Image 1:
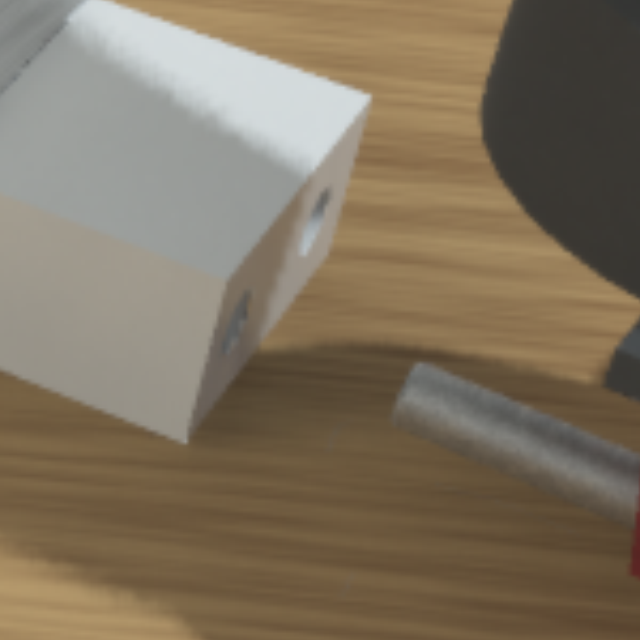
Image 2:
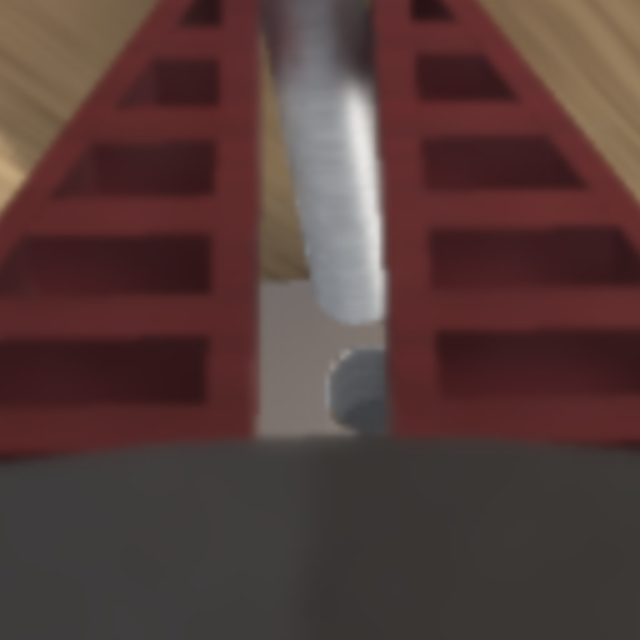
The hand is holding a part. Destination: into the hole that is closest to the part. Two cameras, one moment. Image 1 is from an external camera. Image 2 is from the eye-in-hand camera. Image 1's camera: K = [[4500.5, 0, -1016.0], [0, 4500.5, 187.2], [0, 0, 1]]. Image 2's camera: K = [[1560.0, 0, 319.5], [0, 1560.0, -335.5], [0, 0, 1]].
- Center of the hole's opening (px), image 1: (237, 323)
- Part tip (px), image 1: (403, 391)
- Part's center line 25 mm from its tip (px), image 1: (599, 476)
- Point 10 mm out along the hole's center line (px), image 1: (312, 352)
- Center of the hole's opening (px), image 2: (370, 389)
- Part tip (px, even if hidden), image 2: (358, 284)
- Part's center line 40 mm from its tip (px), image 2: (315, 18)
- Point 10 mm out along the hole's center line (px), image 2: (366, 347)
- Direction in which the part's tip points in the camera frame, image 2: [0.10, 0.78, 0.61]
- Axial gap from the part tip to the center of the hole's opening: 21.8 mm
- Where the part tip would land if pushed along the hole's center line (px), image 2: (367, 382)
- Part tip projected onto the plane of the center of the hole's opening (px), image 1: (236, 327)
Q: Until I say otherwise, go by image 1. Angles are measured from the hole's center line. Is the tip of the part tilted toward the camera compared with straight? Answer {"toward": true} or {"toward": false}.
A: {"toward": true}
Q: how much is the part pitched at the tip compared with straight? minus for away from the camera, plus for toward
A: +4°
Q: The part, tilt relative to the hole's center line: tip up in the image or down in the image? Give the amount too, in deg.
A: Up, 2 degrees
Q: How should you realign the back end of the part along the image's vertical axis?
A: Tilt it up
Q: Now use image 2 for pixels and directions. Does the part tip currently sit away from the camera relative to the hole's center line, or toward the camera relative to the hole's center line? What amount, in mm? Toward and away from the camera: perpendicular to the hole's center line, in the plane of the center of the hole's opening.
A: Away, 0.8 mm
